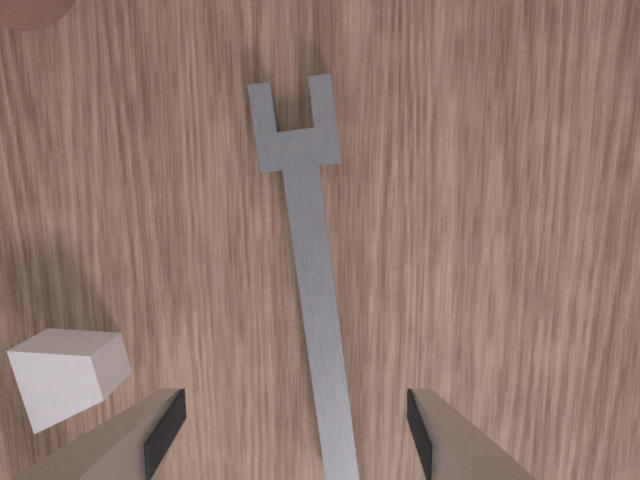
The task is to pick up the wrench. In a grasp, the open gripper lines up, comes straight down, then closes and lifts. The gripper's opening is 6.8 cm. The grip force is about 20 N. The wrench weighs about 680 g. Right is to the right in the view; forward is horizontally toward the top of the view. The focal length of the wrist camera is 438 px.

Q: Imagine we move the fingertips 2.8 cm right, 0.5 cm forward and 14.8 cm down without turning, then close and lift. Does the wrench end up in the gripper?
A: No
